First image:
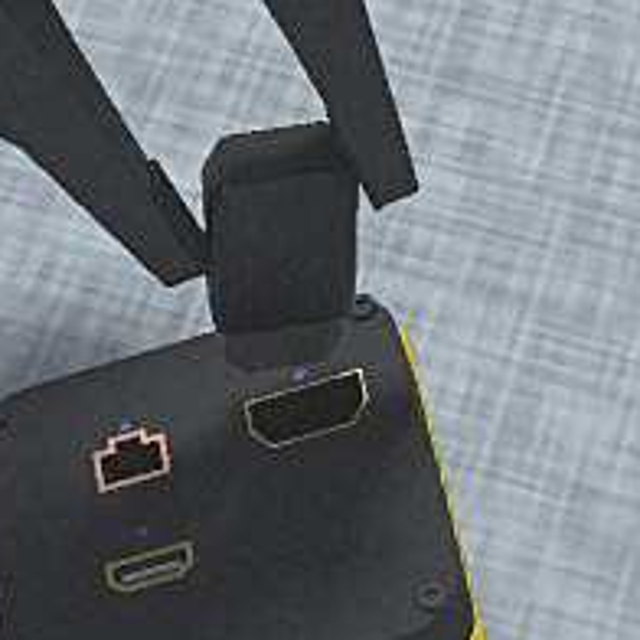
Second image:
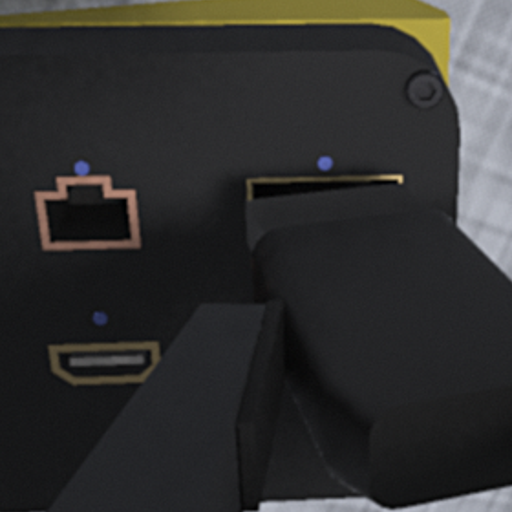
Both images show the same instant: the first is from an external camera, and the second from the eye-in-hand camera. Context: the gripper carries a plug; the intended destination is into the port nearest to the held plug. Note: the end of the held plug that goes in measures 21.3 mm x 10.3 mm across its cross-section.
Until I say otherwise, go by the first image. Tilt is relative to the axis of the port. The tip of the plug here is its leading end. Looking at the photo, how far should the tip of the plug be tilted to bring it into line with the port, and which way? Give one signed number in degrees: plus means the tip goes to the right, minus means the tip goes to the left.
13°
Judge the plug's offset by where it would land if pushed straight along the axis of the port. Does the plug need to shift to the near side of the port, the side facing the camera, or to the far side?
near
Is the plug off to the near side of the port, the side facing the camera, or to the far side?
far
